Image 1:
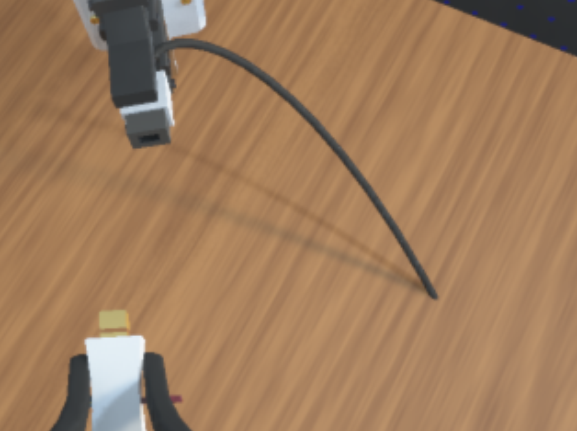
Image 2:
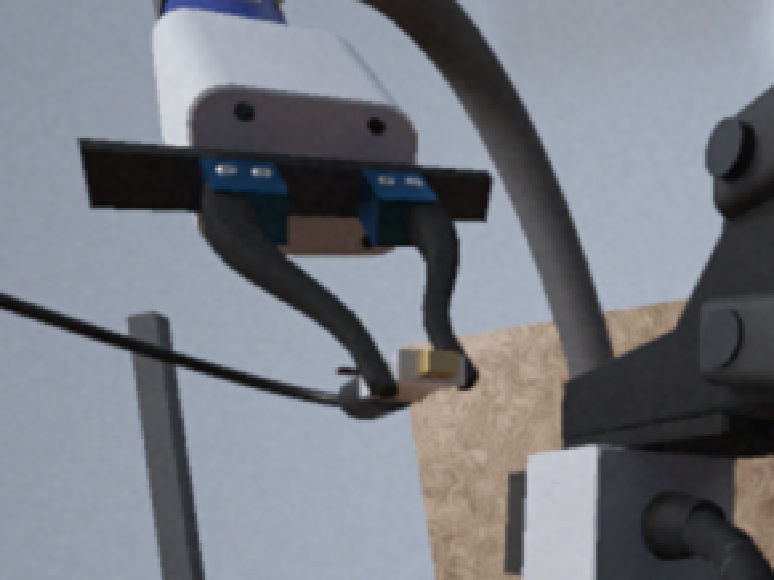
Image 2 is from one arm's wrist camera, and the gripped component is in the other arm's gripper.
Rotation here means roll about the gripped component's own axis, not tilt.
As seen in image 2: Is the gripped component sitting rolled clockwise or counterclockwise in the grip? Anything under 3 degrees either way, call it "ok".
Clockwise

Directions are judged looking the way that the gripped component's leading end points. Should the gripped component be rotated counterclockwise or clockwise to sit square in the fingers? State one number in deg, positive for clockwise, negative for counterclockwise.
11

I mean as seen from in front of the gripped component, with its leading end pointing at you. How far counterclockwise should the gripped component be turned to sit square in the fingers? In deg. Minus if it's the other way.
11

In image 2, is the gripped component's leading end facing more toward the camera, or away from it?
Toward

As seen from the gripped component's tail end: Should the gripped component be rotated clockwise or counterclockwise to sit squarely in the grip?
Clockwise
